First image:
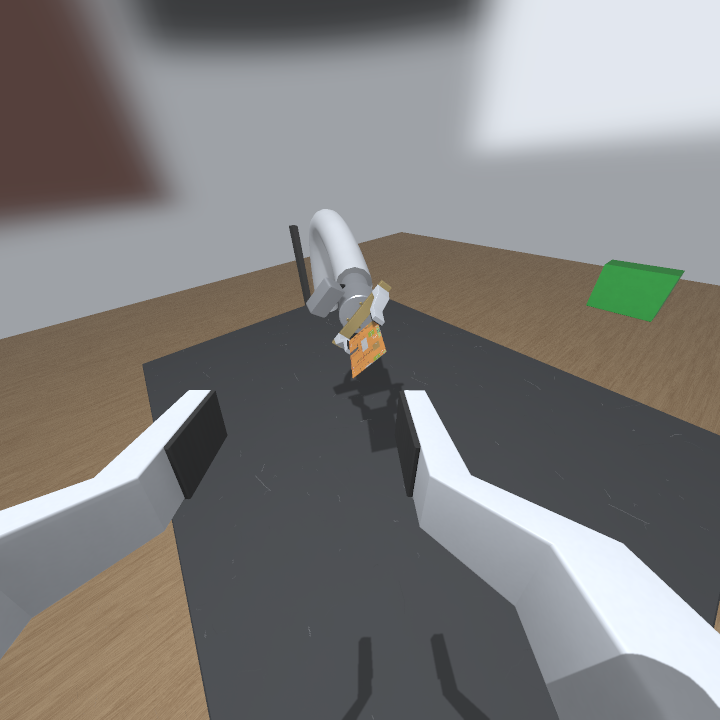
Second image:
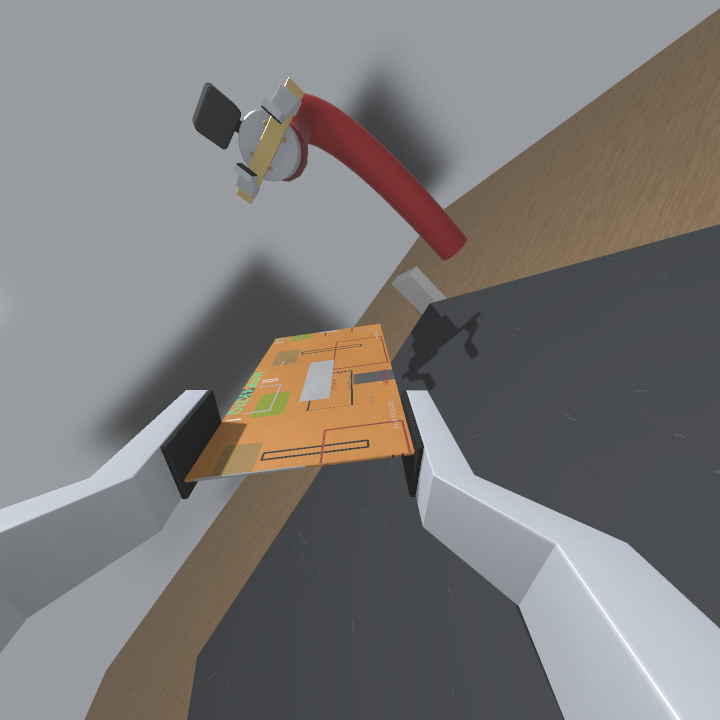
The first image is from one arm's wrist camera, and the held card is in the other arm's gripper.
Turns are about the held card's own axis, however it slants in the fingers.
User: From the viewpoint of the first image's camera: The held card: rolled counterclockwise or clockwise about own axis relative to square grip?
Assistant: clockwise
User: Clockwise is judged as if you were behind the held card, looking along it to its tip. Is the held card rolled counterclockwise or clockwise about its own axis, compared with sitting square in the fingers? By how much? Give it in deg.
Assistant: 9 degrees counterclockwise
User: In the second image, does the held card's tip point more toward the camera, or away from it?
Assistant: away
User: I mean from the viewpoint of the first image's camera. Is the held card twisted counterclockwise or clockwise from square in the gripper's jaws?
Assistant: clockwise
